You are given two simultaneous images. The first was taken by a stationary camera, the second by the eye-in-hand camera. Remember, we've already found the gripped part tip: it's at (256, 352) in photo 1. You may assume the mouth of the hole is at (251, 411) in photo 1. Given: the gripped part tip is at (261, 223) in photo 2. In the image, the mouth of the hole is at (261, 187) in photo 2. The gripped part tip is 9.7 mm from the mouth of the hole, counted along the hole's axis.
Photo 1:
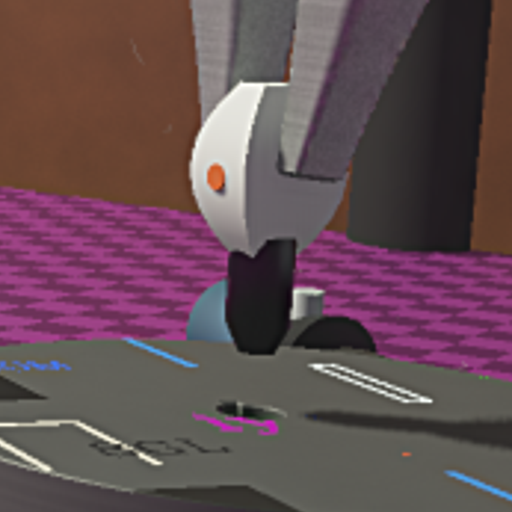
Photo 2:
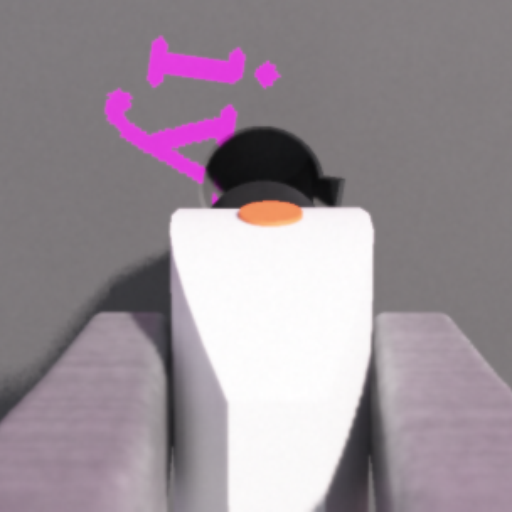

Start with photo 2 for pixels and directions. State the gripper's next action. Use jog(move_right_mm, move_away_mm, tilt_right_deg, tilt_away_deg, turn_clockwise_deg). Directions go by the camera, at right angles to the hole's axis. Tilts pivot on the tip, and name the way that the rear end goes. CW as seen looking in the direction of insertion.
jog(0.0, 0.0, -1, 0, 9)
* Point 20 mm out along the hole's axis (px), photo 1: (261, 288)
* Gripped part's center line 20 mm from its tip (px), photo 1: (265, 228)
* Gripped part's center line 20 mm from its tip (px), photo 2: (267, 317)
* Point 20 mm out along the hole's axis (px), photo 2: (262, 267)
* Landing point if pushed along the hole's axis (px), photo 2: (261, 187)
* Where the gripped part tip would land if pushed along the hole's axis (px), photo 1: (251, 411)
